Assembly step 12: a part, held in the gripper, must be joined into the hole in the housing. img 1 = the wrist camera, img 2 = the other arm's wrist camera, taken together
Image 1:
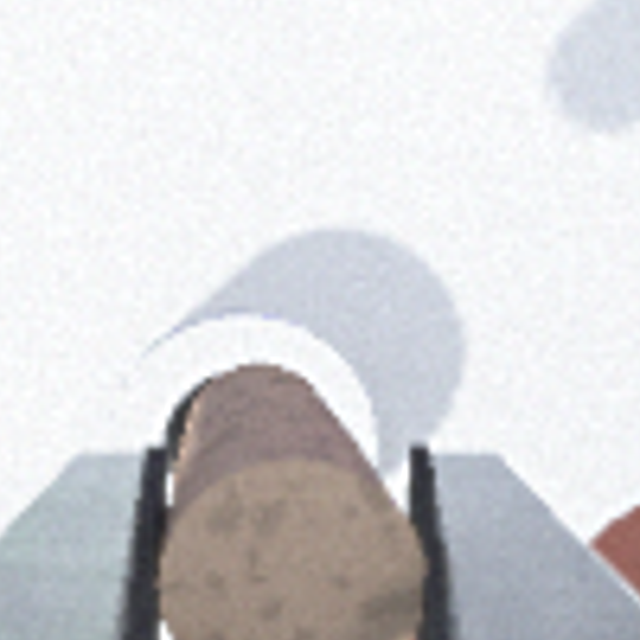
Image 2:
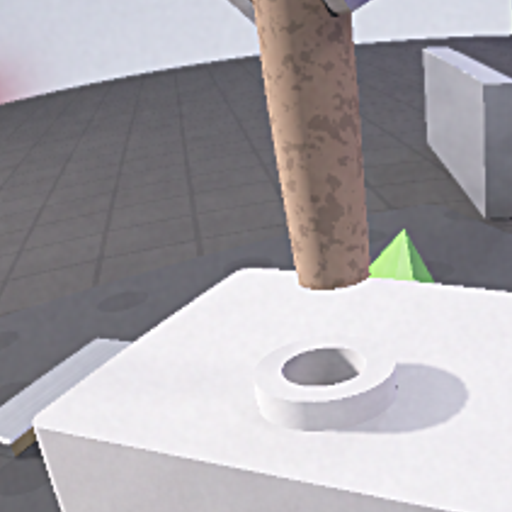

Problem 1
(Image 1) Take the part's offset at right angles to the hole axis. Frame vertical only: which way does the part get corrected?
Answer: Toward the bottom

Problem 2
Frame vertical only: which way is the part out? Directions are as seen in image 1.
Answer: Toward the top

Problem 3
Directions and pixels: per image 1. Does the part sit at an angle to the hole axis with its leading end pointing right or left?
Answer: Right

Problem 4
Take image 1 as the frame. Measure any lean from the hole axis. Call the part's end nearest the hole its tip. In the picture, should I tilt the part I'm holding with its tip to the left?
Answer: Yes

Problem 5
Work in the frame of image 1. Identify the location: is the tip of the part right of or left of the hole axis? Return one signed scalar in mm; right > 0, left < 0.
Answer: 0
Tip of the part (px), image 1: [259, 431]
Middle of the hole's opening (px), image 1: [243, 447]
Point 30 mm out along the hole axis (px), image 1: [281, 528]
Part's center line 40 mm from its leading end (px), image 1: [287, 560]
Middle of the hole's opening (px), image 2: [323, 366]
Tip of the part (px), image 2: [334, 277]
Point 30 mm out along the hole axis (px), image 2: [301, 148]
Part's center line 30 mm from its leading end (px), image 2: [307, 49]
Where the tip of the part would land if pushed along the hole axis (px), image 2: [342, 359]
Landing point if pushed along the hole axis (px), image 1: [245, 407]
